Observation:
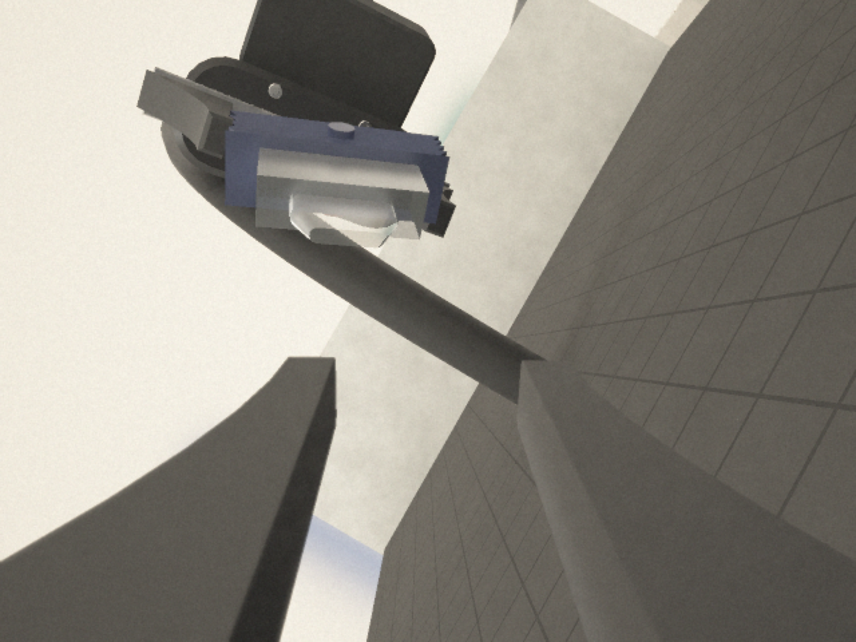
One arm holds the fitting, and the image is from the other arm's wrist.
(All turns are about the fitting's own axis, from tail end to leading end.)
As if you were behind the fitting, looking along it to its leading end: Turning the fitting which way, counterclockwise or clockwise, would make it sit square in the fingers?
Counterclockwise
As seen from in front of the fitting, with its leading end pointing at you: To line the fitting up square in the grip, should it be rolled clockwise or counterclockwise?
Clockwise
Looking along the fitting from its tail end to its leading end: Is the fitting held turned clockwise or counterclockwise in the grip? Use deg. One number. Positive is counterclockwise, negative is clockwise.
-15
